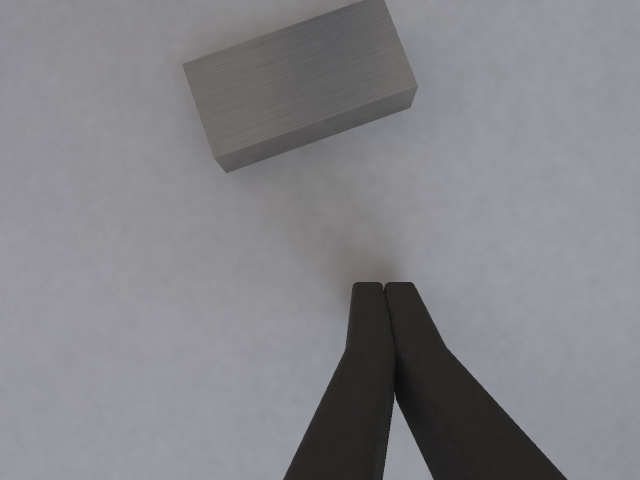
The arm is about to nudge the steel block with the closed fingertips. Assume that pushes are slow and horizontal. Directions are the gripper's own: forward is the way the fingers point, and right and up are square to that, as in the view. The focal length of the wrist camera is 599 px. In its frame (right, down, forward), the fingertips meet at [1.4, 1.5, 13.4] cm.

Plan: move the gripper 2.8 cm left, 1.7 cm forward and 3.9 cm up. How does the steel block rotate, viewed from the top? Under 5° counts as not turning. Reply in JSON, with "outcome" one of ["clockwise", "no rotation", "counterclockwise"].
{"outcome": "clockwise"}

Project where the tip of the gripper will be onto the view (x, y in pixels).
[262, 126]

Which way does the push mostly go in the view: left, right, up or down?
up

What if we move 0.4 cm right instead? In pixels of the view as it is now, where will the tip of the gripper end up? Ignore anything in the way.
[403, 307]

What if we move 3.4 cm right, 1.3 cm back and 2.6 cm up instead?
[570, 206]
